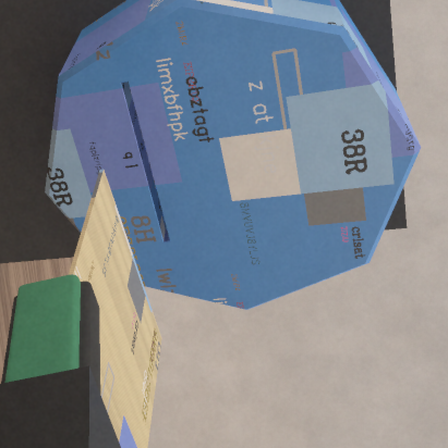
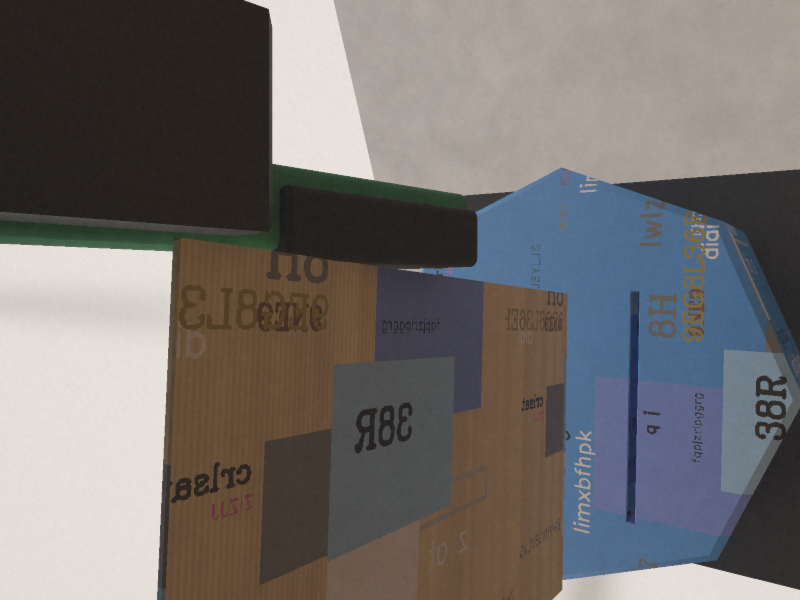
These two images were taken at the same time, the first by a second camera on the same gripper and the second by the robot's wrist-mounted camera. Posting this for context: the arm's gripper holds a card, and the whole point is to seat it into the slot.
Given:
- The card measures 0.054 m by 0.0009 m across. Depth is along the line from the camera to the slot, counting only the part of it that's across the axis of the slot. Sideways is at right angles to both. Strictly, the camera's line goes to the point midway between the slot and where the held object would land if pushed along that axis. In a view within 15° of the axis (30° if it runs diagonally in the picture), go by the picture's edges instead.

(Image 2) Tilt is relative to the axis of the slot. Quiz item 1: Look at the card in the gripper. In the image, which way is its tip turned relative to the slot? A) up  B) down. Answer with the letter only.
B
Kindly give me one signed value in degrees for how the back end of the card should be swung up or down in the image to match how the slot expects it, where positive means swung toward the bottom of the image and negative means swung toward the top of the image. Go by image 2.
+2°
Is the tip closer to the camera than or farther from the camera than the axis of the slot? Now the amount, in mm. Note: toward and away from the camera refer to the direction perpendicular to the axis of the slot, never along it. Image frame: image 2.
1.1 mm farther
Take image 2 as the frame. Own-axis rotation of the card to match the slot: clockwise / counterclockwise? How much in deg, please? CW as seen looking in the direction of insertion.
1° clockwise
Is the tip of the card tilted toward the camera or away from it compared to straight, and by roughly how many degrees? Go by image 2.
Away from the camera, 3°
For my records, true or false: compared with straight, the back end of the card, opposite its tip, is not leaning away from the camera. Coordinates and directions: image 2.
True
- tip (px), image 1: (133, 259)
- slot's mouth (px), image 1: (146, 166)
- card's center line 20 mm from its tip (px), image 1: (120, 324)
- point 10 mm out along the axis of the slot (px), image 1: (142, 186)
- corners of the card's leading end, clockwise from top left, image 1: (101, 174), (105, 173), (160, 333), (157, 334)
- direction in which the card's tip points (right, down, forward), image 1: [0.21, -0.54, 0.82]
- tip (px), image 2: (563, 439)
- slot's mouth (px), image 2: (632, 407)
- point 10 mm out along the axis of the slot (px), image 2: (620, 414)
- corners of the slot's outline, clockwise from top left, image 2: (631, 293), (639, 293), (634, 521), (626, 519)
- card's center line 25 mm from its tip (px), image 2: (506, 462)
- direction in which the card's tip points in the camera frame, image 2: [0.56, 0.05, 0.82]
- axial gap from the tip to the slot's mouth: 41.4 mm
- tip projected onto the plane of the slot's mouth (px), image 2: (627, 406)
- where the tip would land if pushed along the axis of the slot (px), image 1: (151, 166)
